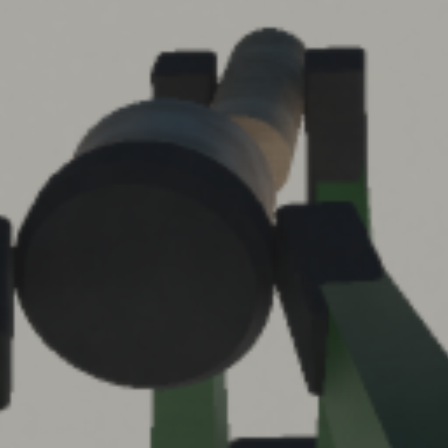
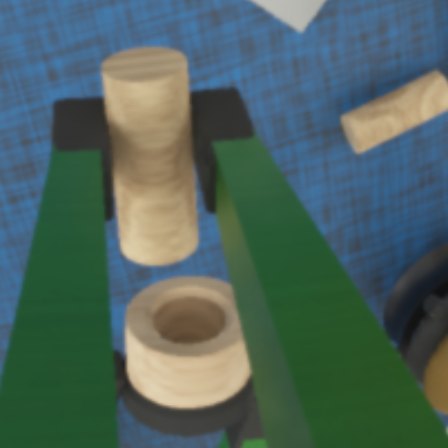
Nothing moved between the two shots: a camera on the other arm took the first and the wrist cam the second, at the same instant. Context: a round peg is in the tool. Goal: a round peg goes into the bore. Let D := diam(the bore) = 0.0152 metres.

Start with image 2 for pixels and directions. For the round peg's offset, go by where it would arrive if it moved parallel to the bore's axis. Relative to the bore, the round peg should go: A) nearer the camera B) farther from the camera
B

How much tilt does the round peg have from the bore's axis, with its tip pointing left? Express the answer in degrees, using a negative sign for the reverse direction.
-2

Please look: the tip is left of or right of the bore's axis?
left
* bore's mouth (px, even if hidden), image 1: (170, 194)
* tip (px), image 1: (241, 161)
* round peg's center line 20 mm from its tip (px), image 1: (258, 106)
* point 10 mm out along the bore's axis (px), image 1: (181, 161)
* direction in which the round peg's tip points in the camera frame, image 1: [-0.28, 0.30, -0.91]
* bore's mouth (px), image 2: (189, 314)
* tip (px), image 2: (159, 242)
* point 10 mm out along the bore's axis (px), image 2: (189, 277)
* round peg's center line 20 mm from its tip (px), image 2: (151, 149)
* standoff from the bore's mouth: 24.5 mm
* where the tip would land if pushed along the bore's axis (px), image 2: (161, 338)
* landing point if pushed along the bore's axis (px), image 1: (222, 241)

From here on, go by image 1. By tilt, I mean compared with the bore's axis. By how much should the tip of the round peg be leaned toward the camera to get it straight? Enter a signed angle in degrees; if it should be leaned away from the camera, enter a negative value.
2°

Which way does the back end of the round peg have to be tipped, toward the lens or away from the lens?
Away from the lens

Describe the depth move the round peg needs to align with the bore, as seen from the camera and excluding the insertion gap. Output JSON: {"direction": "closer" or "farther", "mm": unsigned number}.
{"direction": "closer", "mm": 4.5}

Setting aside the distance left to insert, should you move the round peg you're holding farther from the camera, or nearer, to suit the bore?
Nearer
